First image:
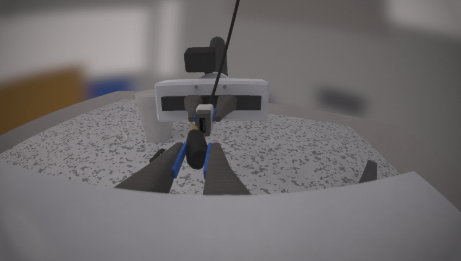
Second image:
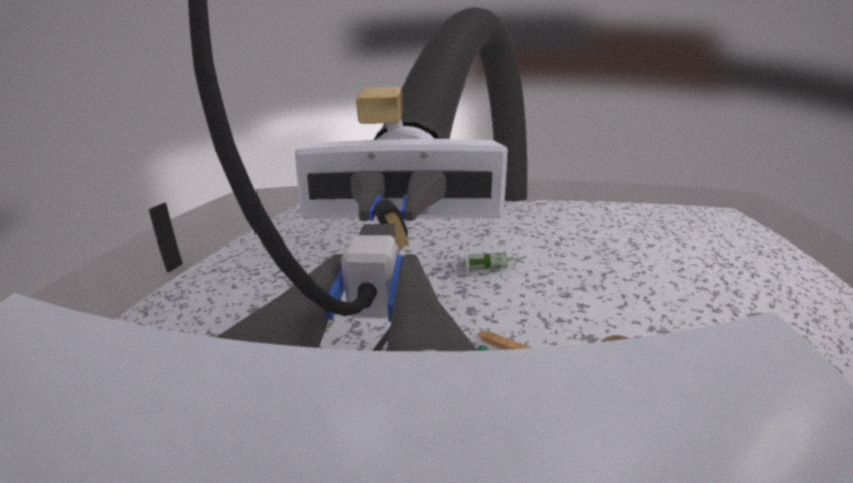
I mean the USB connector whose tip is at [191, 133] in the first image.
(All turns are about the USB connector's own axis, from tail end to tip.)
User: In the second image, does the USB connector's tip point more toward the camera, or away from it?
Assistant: Toward
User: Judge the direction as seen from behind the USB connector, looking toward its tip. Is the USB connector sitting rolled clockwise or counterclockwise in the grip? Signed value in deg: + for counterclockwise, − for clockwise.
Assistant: -20
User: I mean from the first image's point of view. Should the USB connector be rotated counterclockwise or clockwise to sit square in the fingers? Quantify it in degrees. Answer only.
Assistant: 20° counterclockwise
